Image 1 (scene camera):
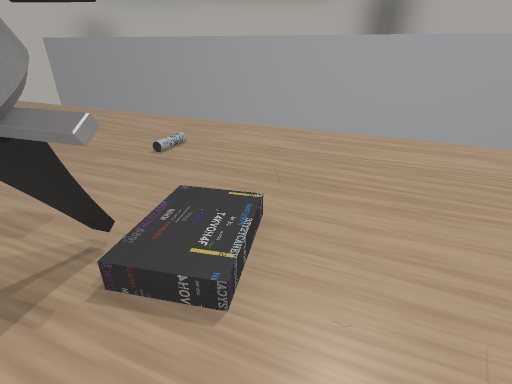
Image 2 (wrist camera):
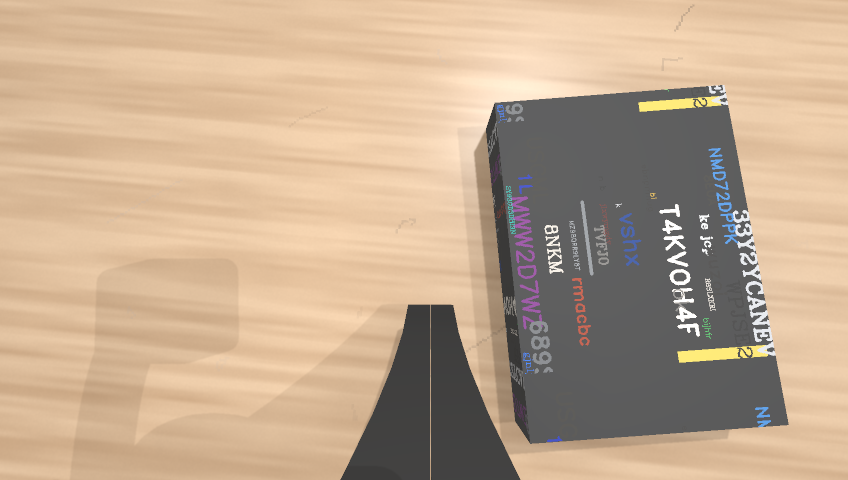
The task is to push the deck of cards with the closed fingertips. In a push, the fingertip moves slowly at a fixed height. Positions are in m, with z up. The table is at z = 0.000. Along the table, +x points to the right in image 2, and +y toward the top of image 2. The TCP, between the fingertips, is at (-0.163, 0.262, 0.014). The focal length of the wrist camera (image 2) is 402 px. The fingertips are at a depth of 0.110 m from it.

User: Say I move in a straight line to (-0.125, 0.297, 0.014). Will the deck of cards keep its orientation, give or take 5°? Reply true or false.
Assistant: false
